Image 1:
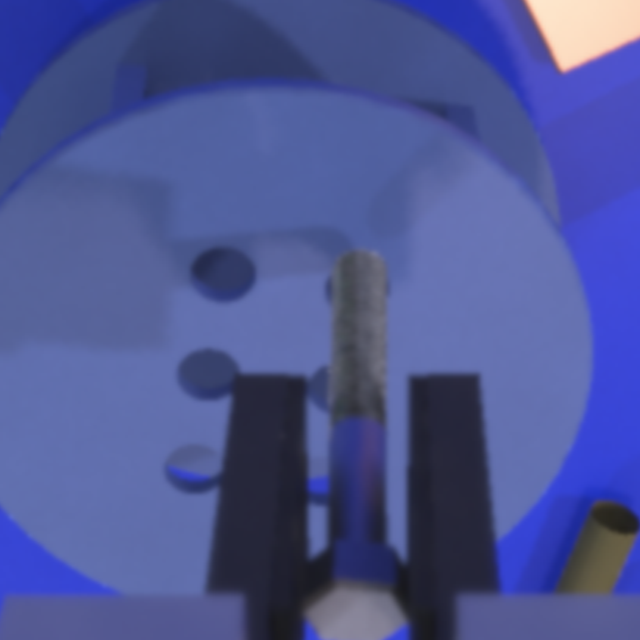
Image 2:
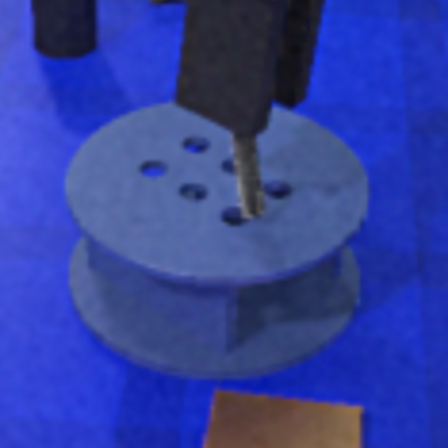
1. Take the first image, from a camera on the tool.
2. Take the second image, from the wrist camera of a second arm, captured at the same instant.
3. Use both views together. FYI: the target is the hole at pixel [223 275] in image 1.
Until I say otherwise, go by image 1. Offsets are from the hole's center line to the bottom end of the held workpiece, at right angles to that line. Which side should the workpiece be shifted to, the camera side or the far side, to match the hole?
The far side, 2.2 mm.

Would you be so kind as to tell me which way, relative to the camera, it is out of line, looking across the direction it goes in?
Toward the camera

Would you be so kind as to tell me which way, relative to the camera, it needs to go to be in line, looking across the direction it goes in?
Away from the camera

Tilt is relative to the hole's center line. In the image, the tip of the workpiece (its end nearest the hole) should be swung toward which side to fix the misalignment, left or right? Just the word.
left

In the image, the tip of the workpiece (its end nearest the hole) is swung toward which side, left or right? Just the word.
right

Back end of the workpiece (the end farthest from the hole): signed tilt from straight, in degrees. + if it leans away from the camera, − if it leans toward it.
13°

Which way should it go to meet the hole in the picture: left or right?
Left

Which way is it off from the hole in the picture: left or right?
Right
